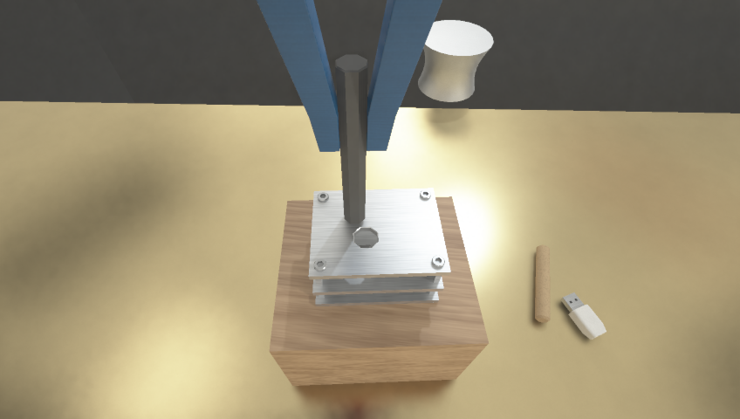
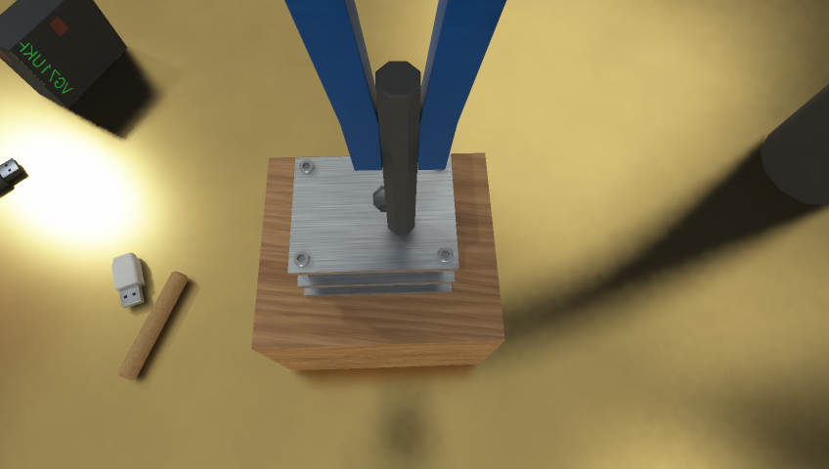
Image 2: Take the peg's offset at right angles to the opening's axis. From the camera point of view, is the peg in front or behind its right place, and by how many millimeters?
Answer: In front, 13 mm
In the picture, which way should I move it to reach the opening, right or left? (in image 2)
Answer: left
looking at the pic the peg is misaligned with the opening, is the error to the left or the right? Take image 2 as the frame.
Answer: to the right
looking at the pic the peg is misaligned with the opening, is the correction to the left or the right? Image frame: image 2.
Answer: to the left
